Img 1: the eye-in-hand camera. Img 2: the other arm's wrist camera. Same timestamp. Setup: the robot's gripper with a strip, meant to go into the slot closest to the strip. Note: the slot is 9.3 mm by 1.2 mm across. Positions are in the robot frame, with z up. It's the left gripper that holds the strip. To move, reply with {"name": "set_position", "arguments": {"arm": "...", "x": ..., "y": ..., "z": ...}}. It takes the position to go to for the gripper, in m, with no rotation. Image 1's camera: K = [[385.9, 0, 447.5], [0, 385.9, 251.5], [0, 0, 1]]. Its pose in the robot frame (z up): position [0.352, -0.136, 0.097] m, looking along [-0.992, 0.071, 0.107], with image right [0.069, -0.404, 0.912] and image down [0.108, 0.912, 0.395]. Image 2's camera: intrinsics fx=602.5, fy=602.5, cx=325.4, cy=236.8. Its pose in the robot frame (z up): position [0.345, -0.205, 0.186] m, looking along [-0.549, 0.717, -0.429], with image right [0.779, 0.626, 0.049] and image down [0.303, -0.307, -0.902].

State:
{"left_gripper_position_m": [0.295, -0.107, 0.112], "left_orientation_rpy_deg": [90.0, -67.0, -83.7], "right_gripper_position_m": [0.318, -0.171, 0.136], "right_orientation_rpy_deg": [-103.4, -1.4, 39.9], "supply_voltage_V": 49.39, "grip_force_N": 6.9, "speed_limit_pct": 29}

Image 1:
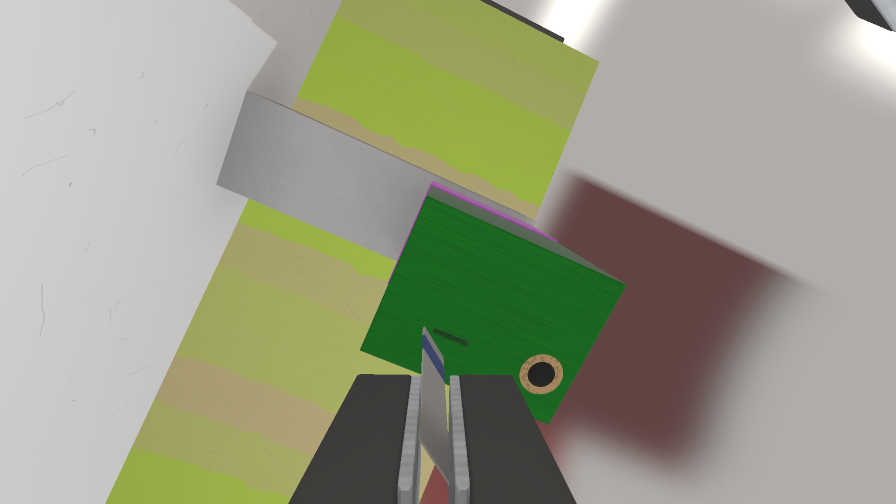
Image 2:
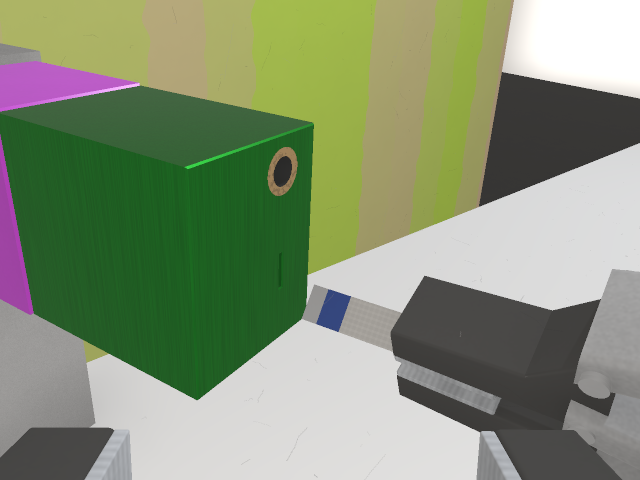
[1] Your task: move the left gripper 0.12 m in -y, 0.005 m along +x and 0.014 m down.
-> {"name": "set_position", "arguments": {"arm": "left", "x": 0.300, "y": -0.227, "z": 0.098}}

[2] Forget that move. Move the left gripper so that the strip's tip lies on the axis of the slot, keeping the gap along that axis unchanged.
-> {"name": "set_position", "arguments": {"arm": "left", "x": 0.295, "y": -0.106, "z": 0.117}}
